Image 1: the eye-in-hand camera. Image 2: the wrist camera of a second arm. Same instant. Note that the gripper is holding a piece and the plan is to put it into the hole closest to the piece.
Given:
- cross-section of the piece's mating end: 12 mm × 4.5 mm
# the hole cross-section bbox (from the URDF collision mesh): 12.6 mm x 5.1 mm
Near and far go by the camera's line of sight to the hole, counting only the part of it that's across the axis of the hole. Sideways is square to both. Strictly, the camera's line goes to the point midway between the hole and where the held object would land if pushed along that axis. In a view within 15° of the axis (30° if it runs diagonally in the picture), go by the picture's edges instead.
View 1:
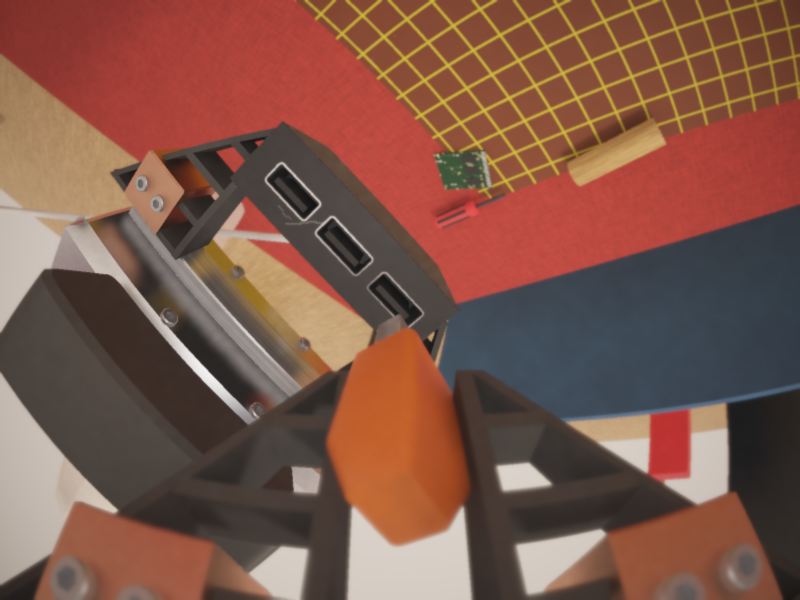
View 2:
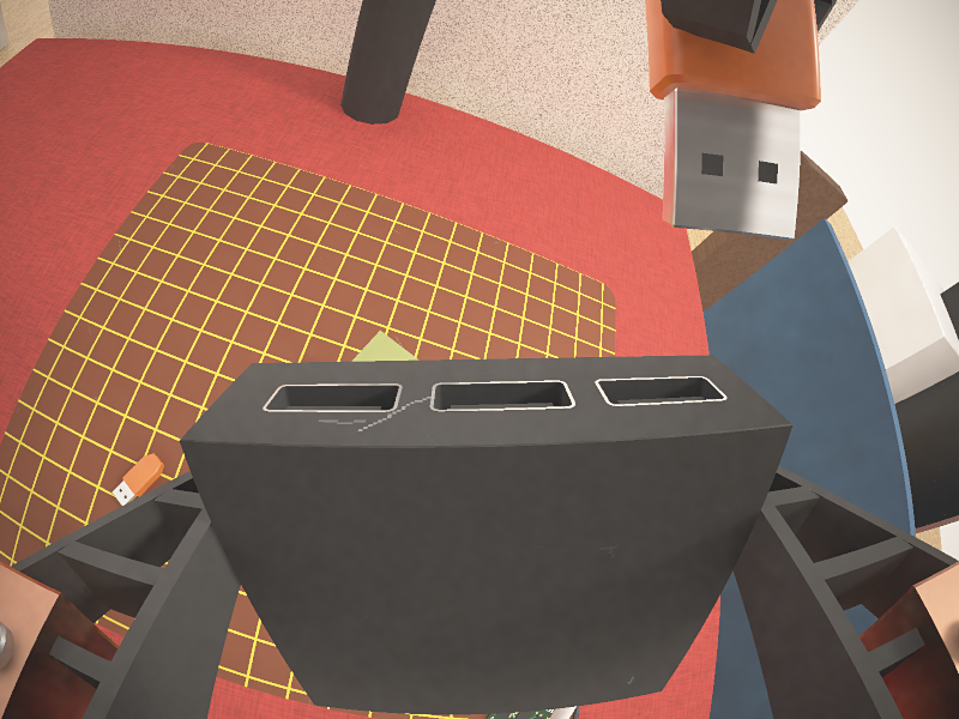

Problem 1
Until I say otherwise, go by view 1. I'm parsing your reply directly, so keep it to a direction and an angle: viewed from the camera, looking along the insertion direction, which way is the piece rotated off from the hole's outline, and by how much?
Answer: clockwise 13°
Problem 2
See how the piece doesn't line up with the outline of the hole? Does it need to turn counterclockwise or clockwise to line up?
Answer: counterclockwise
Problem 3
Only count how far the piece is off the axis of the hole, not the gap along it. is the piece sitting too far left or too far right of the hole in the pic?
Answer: too far right
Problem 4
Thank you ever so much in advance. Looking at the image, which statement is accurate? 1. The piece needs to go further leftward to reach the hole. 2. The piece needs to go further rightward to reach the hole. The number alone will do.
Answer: 1
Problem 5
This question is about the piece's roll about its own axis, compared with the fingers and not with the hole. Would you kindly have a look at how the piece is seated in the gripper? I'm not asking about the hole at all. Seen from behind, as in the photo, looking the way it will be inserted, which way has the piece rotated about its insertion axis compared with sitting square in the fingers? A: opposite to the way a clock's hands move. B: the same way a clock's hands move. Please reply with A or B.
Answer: A
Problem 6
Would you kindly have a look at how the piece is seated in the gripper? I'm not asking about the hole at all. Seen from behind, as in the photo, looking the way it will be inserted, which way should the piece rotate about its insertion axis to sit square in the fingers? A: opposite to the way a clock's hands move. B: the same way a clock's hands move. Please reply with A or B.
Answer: B
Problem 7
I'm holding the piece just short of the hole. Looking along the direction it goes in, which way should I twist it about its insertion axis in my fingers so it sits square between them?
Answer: Clockwise
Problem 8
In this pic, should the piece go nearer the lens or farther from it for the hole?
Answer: Nearer
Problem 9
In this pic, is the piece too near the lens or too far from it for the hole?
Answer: Too far
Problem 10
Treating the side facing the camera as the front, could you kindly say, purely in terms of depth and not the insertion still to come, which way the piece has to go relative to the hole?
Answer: Toward the front
